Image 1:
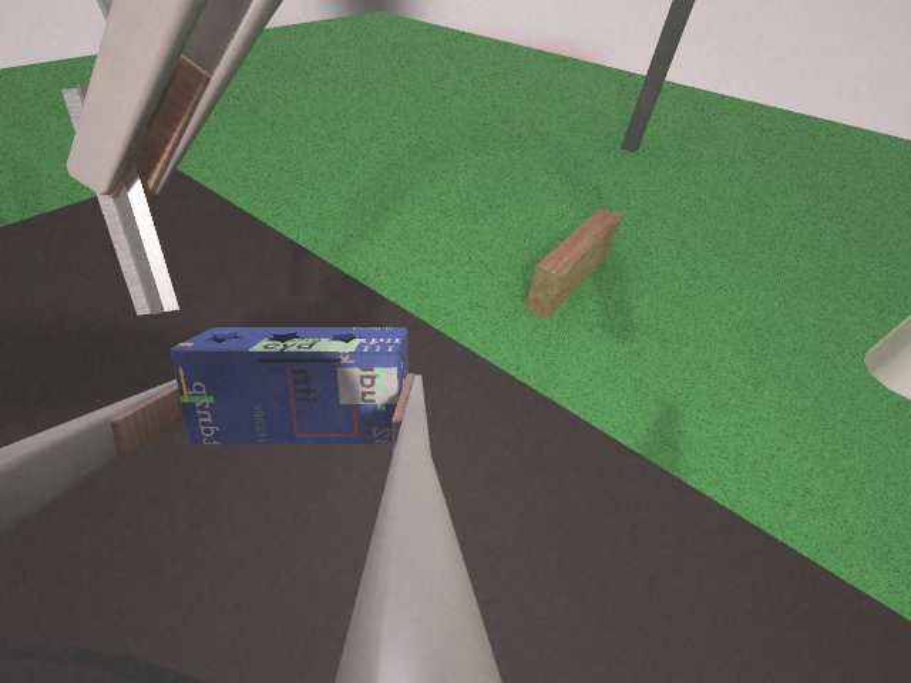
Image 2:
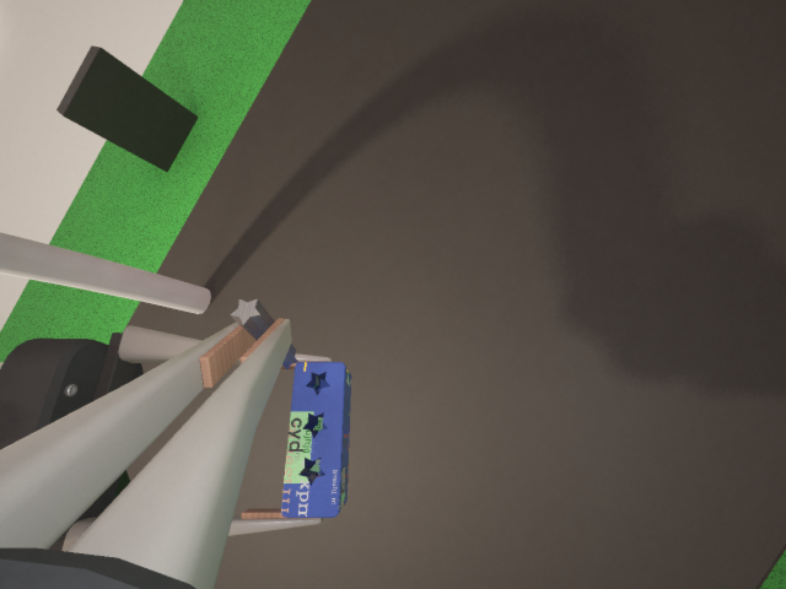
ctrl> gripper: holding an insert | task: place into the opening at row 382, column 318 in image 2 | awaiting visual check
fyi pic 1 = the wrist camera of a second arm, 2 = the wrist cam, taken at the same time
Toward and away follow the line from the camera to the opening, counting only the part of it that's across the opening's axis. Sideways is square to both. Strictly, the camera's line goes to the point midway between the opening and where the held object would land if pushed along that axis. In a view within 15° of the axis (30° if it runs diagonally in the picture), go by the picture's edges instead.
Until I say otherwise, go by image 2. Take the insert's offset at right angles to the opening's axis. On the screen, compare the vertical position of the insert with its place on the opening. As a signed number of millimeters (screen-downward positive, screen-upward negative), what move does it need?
+8 mm
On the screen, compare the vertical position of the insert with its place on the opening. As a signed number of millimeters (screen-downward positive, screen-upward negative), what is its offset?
-8 mm
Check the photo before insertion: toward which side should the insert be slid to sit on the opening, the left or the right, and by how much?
The right, 11 mm
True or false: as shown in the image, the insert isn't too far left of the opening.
False
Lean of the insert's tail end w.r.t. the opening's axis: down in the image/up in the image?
Up
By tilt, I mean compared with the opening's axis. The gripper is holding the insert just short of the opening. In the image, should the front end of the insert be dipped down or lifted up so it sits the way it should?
up
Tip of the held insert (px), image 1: [160, 311]
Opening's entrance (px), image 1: [223, 337]
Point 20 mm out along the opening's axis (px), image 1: [211, 267]
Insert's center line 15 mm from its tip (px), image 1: [141, 251]
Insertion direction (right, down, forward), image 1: [0.00, 0.95, 0.30]
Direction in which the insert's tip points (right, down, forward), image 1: [0.10, 0.95, 0.30]
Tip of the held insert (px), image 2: [288, 358]
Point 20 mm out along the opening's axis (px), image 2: [308, 375]
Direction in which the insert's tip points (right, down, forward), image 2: [0.02, 0.46, 0.89]
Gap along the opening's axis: 10 mm
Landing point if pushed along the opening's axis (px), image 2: [294, 363]
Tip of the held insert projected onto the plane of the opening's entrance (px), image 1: [168, 349]
